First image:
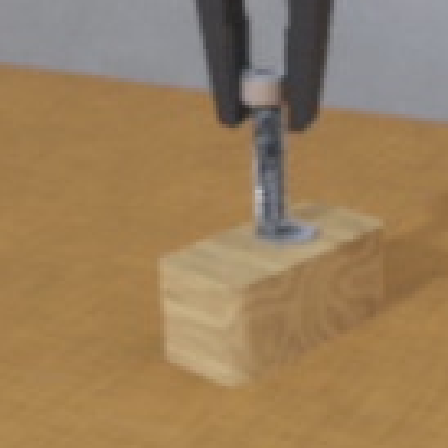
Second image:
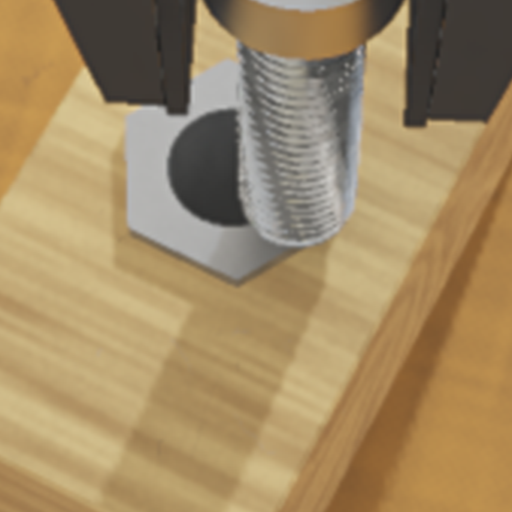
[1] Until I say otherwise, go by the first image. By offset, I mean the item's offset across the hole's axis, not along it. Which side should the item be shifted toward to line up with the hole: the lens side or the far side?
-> the lens side
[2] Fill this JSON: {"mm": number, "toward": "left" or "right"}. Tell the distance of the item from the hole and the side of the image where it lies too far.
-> {"mm": 4.6, "toward": "left"}
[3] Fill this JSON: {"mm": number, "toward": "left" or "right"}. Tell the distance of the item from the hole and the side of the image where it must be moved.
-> {"mm": 4.6, "toward": "right"}
